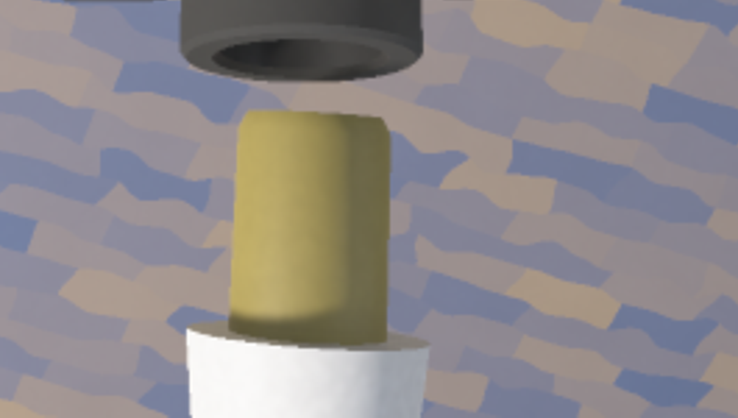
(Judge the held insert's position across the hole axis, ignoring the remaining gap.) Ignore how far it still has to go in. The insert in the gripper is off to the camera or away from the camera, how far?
Away from the camera, 3.2 mm.

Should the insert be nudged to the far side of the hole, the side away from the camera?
No

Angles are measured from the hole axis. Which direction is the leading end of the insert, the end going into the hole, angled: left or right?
right

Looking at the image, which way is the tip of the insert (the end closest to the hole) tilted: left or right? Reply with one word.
right

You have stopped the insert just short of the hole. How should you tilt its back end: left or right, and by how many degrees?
Right, 3°

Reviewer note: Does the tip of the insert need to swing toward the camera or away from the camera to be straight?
The tip needs to swing 8° away from the camera.

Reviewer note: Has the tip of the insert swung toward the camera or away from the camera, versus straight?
The tip has swung 8° toward the camera.

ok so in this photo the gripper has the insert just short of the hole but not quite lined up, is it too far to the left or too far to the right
too far to the right

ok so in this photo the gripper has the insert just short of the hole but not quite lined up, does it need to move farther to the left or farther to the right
farther to the left
